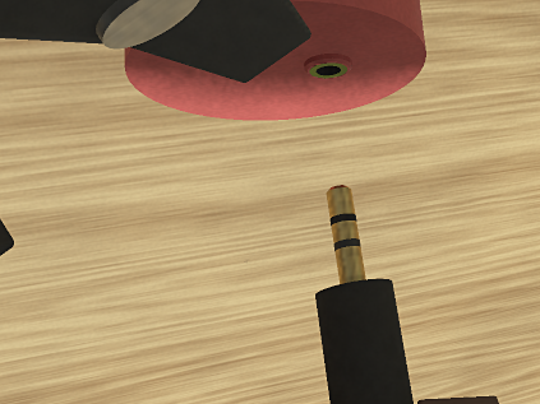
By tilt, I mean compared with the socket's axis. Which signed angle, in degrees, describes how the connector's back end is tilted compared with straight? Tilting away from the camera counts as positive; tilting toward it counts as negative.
-2°
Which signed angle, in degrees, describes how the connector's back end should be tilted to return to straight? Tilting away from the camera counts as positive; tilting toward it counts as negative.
+2°
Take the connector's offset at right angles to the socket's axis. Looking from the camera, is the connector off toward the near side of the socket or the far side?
Near side
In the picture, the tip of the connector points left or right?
left
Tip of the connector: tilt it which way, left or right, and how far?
4° to the right
